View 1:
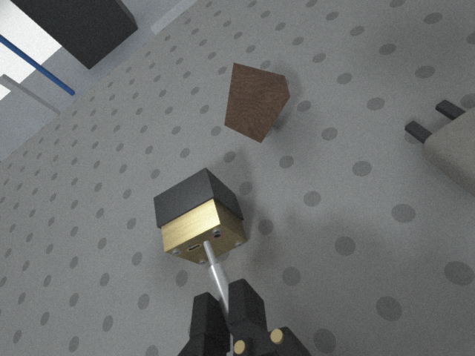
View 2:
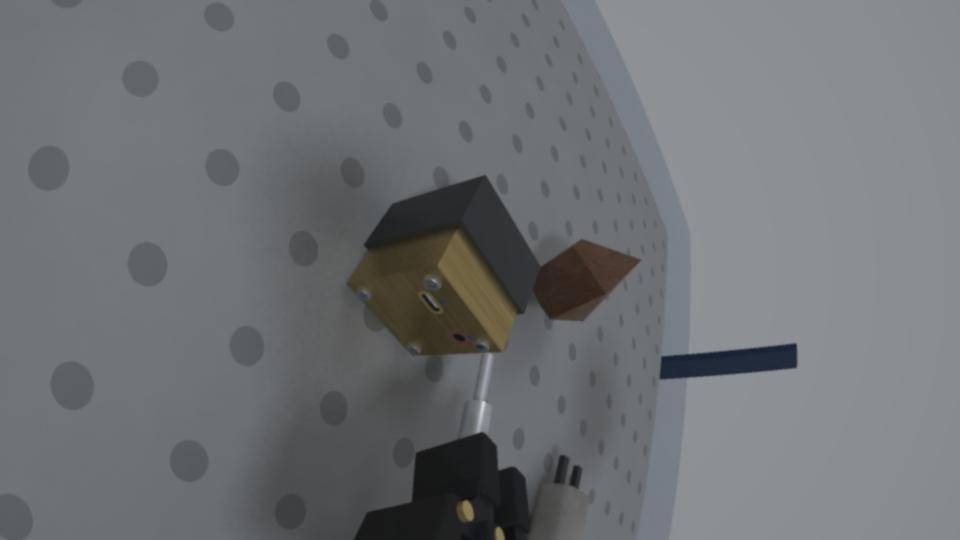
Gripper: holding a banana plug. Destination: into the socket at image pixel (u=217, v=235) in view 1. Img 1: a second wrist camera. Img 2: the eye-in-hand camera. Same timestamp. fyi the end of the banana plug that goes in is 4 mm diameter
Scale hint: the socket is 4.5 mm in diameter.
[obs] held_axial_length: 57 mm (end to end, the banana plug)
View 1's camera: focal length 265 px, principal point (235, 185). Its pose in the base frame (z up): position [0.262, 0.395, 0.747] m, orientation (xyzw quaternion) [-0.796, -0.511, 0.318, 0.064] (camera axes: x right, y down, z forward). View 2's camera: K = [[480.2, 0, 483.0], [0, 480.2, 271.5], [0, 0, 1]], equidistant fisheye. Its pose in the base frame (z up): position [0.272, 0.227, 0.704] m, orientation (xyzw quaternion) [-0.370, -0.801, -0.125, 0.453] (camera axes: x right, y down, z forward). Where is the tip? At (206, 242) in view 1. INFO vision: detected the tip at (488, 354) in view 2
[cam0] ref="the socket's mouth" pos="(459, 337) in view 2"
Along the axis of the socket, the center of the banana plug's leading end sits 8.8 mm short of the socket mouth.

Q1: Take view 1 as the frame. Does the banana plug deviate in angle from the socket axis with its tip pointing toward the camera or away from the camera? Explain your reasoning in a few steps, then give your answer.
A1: If it were straight, the banana plug would be seen about 65° from end-on
It's seen about 57° from end-on
Its back end leans 65 - 57 = 8° toward the camera, so its tip points away from the camera
So: Away
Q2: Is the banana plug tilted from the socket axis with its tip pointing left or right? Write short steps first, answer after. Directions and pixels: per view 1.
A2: Tip at (206, 242)
30 mm back along its center line: (223, 287)
If it were straight, that would be at (218, 292)
The difference has a component of 6.1 px right
At about 1.92 px/mm, that's 6.1 / 1.92 = 3.2 mm
Its back end leans asin(3.2 / 30) = 6° that way, so its tip points left
So: Left
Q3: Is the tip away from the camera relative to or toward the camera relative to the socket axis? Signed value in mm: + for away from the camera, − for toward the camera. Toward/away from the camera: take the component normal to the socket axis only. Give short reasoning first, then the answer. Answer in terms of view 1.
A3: View 1: tip at (206, 242), socket at (217, 235)
View 2: tip at (488, 354), socket at (459, 337)
Let g be the gap along the axis, d the offset away from view 1's camera, and s the offset to the right in view 1
s ≈ -7.8 mm
In view 1 it looks 1.7 mm out along the axis: 0.9 g + 0.43 d + 0.01 s = 1.7
In view 2 it looks 10.7 mm across the axis (right is positive): -0.94 d + 0.35 s = 10.7
Solving: g = 8.8 mm, d = -14.3 mm
So: -14.3
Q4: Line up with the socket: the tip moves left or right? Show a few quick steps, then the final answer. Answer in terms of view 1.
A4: Tip at (206, 242), socket at (217, 235)
Gap along the axis ≈ 8.8 mm
Pushed straight in, it lands at (203, 229)
Its miss has a component of 12.3 px left
Scale that way ≈ 1.58 px/mm
Offset = 12.3 / 1.58 = 7.8 mm
So: Right
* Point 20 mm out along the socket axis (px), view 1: (225, 264)
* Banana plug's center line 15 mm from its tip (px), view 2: (480, 396)
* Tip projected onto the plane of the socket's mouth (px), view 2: (496, 333)
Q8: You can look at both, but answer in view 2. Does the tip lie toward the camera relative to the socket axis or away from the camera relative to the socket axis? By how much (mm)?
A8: 11.9 mm toward
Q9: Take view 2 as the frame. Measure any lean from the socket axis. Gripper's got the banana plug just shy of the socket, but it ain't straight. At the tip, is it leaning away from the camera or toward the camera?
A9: Toward
